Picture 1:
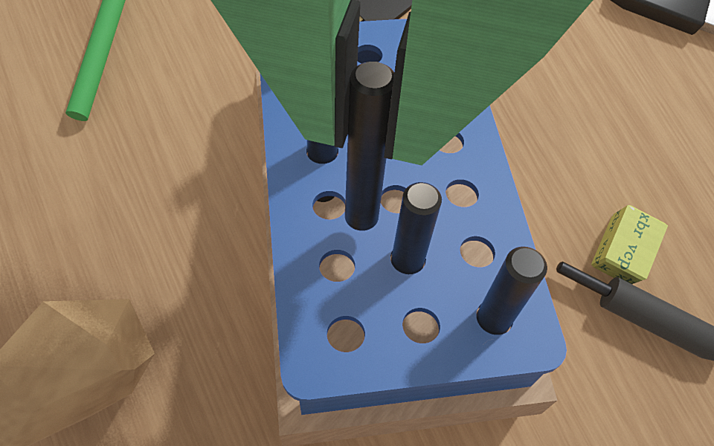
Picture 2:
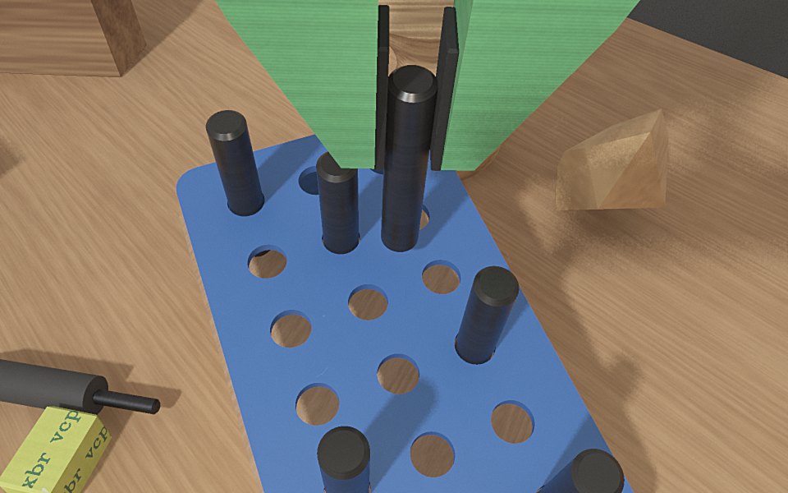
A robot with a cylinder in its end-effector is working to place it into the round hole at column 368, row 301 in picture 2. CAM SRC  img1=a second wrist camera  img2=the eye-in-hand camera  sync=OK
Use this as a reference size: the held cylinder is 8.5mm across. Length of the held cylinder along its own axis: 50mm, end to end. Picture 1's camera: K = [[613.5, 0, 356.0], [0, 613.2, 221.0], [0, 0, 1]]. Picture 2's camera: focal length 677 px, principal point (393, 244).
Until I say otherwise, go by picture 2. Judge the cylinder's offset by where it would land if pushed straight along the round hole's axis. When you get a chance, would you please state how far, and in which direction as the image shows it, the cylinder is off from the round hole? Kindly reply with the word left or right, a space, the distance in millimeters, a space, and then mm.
right 6 mm

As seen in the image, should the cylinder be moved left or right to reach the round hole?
Left

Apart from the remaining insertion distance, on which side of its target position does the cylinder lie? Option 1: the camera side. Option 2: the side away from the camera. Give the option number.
2

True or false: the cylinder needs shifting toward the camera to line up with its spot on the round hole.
True
